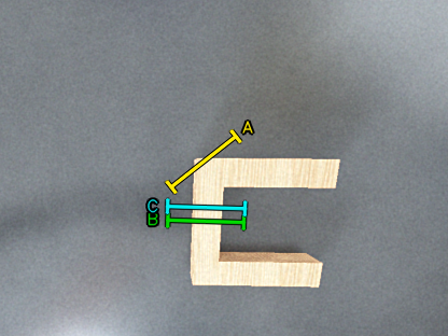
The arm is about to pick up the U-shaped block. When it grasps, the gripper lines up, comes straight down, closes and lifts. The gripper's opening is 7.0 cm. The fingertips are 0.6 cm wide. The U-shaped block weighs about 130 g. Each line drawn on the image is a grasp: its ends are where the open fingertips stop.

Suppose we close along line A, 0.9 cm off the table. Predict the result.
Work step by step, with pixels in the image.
Open fingertips: [171, 187] and [235, 136]
Way in: clear.
The fingers overlap it by 2.3 cm from their tips.
They meet a corner or a slope.
That's too steep for friction to hold.
Answer: It slips out as the fingers close.
